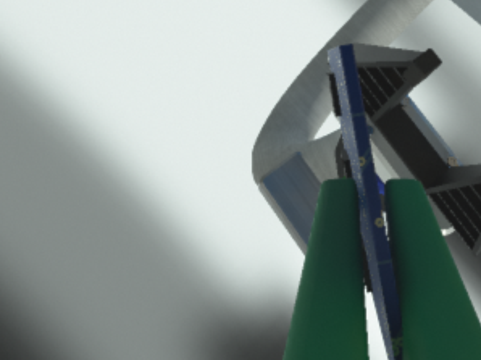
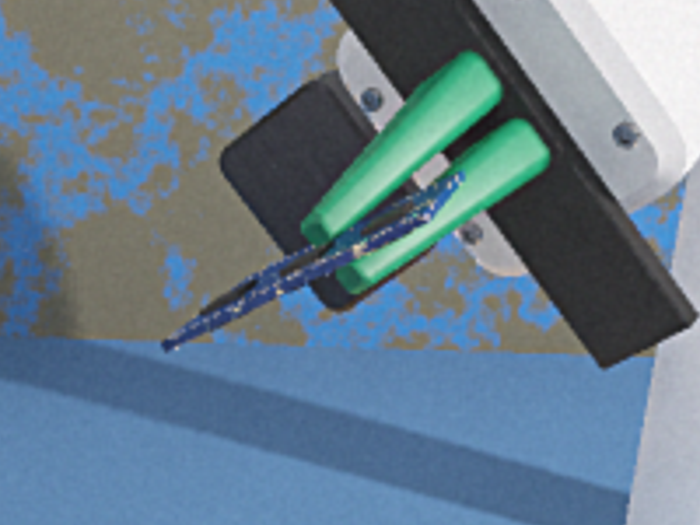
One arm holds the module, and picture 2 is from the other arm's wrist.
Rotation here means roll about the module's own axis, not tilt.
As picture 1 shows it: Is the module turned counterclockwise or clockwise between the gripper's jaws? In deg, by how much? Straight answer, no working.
Counterclockwise, 10°
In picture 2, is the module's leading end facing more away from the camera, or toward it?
Toward
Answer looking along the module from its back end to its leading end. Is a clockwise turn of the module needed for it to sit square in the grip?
Yes
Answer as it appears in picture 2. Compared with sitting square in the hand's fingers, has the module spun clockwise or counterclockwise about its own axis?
Clockwise
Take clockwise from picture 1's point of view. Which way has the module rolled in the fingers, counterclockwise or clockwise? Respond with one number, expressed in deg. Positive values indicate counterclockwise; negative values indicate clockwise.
+10
